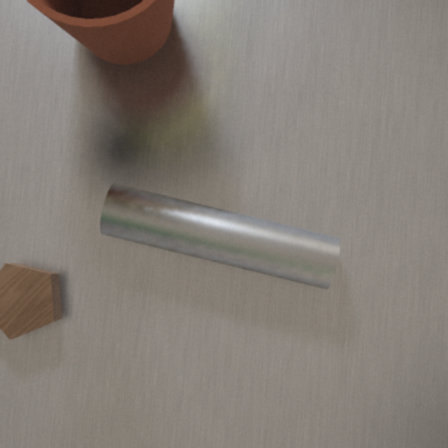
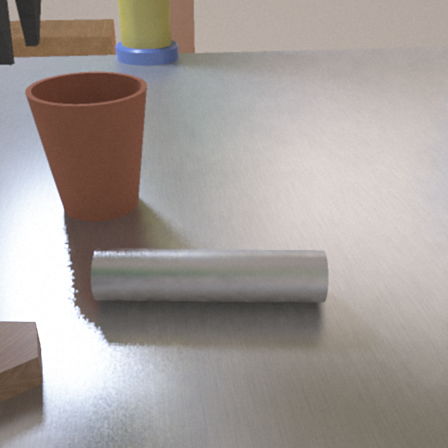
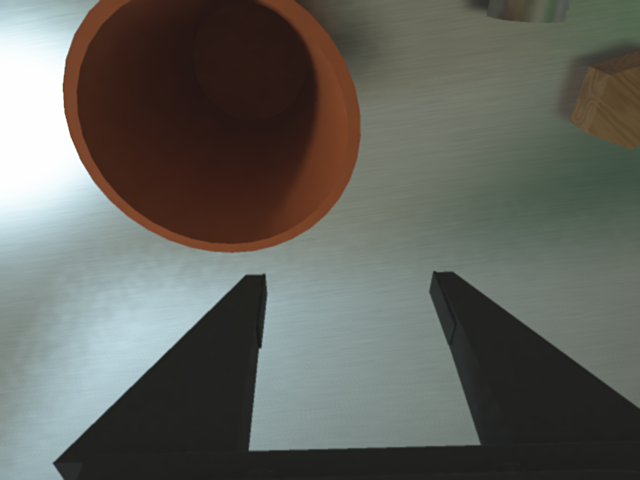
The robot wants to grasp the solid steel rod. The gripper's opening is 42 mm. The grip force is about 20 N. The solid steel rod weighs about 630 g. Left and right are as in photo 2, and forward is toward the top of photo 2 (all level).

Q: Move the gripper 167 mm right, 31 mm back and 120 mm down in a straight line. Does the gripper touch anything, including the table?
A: Yes.
